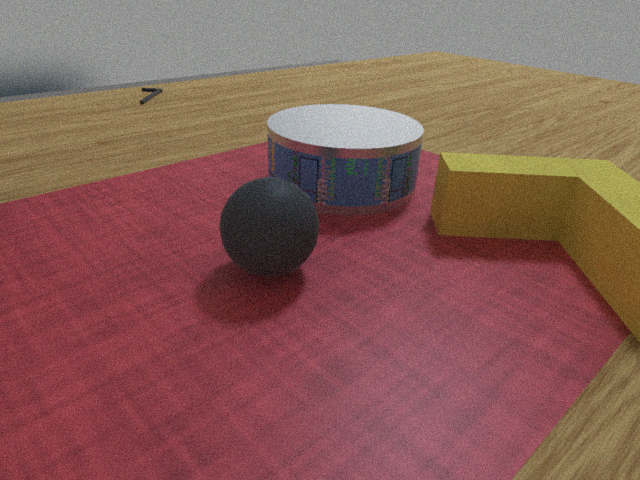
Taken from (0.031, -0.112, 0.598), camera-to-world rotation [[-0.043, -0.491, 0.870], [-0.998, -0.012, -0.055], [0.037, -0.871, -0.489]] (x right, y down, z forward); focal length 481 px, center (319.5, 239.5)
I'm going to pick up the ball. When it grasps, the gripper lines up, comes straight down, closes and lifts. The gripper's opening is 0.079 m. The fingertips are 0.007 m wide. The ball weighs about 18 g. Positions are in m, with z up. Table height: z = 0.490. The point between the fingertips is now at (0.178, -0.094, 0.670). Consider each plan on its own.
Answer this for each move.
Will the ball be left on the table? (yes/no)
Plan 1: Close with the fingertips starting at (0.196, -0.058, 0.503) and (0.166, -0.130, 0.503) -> yes
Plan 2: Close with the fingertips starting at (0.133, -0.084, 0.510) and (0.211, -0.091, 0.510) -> yes
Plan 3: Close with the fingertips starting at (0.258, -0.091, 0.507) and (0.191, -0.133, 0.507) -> yes
